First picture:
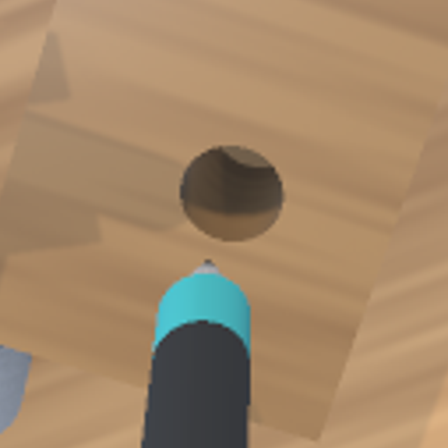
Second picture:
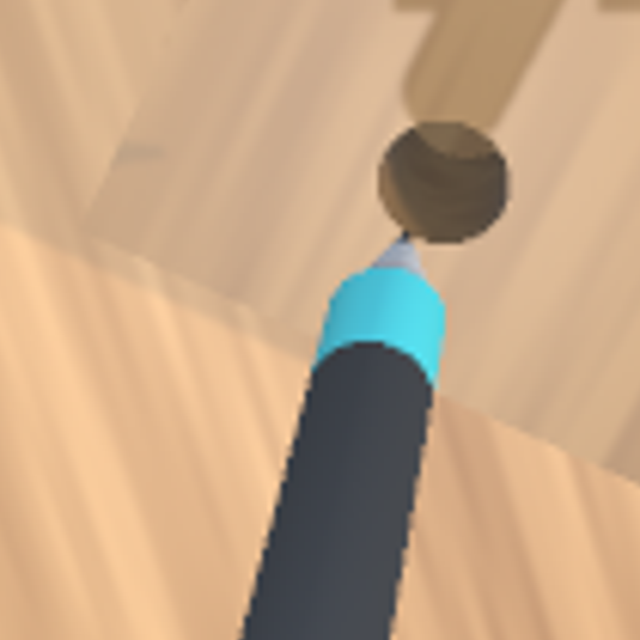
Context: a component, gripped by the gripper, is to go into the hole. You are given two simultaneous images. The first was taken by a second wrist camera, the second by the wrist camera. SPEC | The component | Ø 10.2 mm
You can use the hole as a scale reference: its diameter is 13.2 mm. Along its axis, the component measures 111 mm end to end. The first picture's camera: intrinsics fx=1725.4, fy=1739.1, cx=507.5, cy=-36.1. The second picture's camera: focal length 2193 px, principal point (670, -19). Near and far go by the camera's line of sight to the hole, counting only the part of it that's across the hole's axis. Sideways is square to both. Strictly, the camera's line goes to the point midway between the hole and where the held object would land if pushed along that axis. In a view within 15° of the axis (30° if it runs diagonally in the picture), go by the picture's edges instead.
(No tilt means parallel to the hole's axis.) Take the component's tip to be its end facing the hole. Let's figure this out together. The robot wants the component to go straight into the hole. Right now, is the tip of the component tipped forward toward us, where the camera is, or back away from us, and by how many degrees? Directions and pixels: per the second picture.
Forward toward us, 7.6 degrees.
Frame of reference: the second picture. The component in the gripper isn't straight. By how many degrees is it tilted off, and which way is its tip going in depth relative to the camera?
7.6°, tip toward the camera
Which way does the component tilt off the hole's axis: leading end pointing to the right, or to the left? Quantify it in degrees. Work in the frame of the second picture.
2.1° left
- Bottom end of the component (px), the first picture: (208, 264)
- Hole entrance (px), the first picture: (231, 194)
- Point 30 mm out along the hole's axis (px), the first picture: (190, 304)
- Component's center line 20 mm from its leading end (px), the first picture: (202, 343)
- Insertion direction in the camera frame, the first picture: [0.00, -0.28, 0.96]
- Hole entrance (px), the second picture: (443, 183)
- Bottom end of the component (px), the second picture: (404, 237)
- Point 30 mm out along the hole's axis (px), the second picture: (408, 310)
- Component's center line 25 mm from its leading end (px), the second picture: (370, 394)
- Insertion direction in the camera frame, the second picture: [0.00, -0.28, 0.96]
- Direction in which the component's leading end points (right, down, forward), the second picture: [0.00, -0.41, 0.91]
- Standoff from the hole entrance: 0.0157 m
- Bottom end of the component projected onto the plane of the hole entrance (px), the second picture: (423, 175)
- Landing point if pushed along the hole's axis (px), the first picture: (228, 209)
